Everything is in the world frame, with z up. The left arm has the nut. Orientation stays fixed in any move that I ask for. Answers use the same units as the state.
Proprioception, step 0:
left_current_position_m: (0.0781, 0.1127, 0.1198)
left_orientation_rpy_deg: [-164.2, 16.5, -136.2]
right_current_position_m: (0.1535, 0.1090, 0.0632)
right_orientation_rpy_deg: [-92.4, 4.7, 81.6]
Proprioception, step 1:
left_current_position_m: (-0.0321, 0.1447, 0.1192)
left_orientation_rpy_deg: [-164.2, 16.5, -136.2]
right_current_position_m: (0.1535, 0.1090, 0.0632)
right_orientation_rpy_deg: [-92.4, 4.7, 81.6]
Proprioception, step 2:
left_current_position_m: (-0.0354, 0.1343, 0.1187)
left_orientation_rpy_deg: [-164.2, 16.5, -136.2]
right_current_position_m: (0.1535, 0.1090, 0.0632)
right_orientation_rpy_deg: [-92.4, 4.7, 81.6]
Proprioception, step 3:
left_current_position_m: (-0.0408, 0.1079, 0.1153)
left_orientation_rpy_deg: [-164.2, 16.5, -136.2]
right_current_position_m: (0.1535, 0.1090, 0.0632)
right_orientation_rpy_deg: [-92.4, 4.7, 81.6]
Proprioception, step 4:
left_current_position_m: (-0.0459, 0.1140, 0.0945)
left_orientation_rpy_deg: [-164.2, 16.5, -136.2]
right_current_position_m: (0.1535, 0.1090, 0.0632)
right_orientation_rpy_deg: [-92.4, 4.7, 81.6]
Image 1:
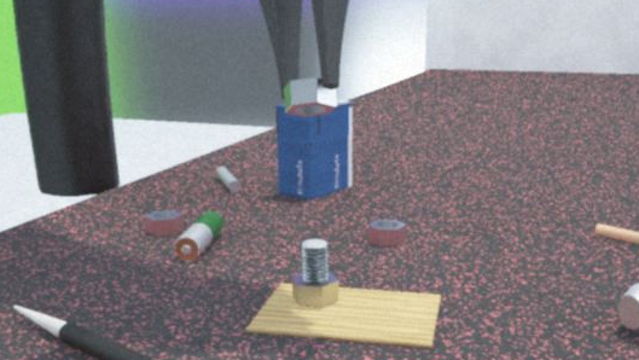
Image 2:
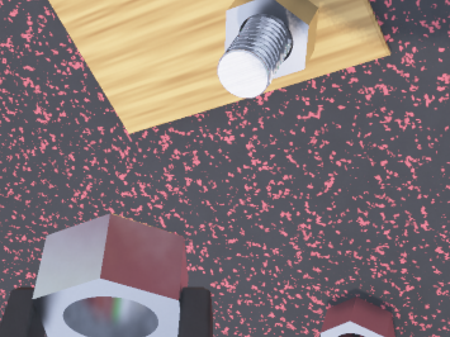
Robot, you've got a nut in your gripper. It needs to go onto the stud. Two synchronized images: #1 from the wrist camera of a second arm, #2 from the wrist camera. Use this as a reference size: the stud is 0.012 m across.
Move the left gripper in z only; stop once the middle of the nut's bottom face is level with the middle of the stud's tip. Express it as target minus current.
(0.0000, 0.0000, -0.0586)
